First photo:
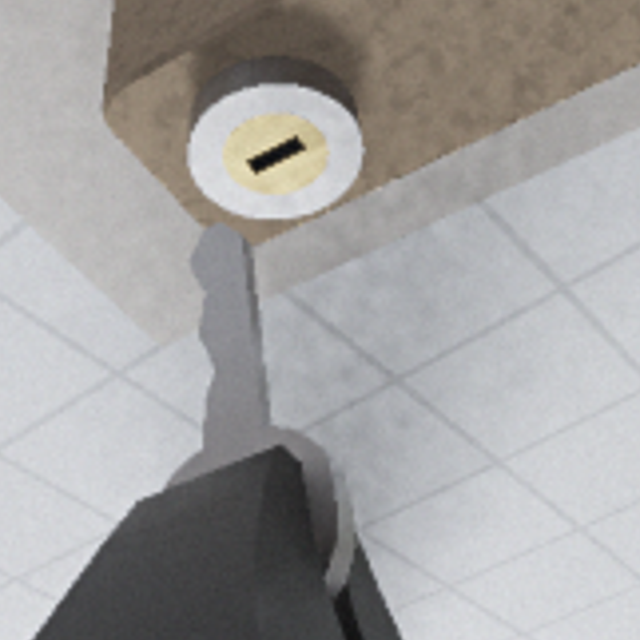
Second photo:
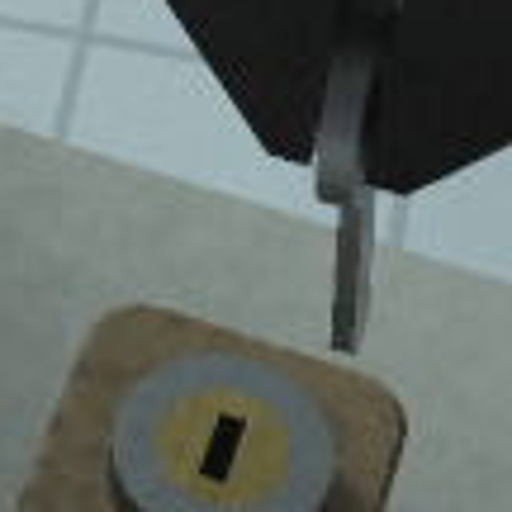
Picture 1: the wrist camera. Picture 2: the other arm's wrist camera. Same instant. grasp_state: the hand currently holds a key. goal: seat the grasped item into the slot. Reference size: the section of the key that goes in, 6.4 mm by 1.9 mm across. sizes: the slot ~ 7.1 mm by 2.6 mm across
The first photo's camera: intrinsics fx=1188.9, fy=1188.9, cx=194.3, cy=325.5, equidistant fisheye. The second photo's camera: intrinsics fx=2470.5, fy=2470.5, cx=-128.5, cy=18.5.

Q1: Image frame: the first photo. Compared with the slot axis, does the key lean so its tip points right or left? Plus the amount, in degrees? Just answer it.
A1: Left, 3 deg
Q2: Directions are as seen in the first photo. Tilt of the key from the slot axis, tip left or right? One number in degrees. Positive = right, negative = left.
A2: -3
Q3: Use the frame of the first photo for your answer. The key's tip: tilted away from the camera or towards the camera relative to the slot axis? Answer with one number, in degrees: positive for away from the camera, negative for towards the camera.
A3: -5
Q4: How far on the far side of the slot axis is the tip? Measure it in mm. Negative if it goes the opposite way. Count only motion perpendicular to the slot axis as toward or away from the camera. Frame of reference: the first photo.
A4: -6.0
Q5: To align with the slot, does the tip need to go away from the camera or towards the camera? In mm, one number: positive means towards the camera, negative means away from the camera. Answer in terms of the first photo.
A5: -6.0
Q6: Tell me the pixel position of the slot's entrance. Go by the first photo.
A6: [275, 155]
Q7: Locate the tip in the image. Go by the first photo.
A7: [217, 230]
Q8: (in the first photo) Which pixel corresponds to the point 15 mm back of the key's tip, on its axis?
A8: [228, 349]
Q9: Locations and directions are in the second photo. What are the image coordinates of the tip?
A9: [349, 342]
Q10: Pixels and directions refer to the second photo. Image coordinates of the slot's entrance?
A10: [222, 447]
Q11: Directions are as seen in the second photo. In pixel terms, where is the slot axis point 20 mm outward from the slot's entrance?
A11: [246, 326]
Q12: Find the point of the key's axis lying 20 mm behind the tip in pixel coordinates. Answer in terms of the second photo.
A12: [360, 198]
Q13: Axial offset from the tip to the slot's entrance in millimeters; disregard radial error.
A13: 18.9 mm
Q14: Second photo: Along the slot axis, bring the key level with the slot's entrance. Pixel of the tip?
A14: [320, 455]
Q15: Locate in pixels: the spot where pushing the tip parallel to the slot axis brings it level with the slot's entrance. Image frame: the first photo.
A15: [216, 116]
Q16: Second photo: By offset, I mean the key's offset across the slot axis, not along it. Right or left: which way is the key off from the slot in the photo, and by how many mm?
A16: Right, 8.8 mm
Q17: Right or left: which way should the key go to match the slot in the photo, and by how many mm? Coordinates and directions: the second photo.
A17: Left, 8.8 mm
